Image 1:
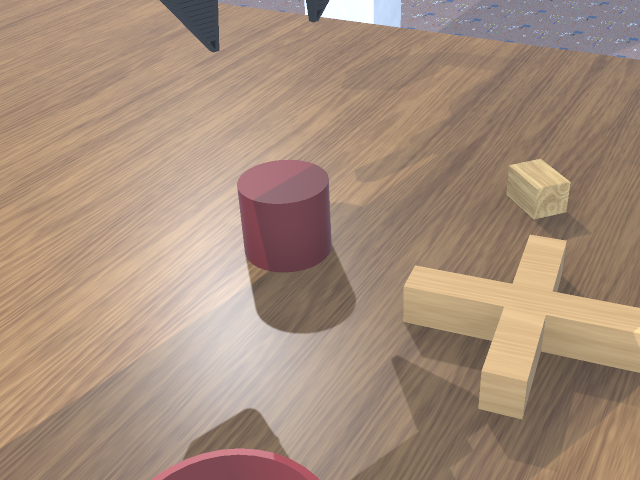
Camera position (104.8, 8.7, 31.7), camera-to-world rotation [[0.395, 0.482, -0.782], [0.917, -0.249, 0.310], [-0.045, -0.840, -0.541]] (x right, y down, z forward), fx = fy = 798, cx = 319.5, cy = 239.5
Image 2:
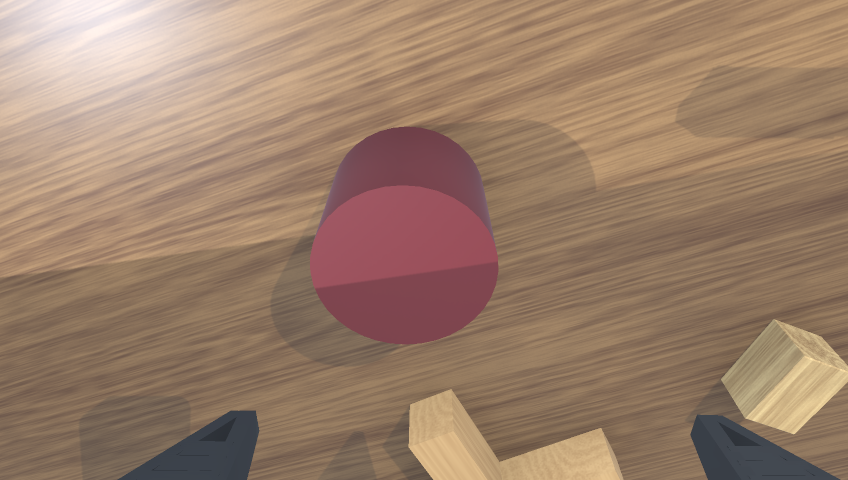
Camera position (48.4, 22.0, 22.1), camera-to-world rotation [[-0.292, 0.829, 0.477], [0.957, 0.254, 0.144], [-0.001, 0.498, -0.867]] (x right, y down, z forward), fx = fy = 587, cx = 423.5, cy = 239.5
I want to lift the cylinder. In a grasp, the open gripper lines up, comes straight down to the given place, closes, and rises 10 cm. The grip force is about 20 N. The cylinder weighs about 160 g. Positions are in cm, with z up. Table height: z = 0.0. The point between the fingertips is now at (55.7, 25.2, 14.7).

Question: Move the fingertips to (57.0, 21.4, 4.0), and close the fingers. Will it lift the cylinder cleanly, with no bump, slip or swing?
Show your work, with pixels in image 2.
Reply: Open fingertips: (219, 178) and (448, 181)
Their height above the table: 4.0 cm
Way in: a finger hits the cylinder at (458, 207).
Answer: No
